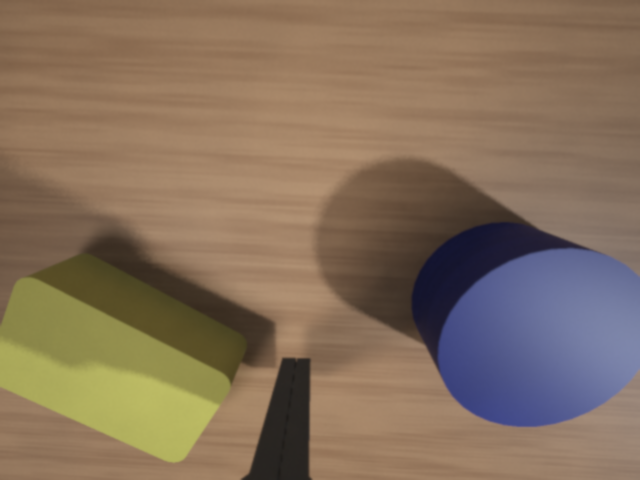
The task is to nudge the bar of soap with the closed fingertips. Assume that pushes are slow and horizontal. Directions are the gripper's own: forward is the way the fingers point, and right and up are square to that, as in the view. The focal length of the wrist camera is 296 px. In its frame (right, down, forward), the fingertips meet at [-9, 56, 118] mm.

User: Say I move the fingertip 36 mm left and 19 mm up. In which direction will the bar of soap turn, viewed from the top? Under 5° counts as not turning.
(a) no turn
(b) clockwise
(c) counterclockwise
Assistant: c
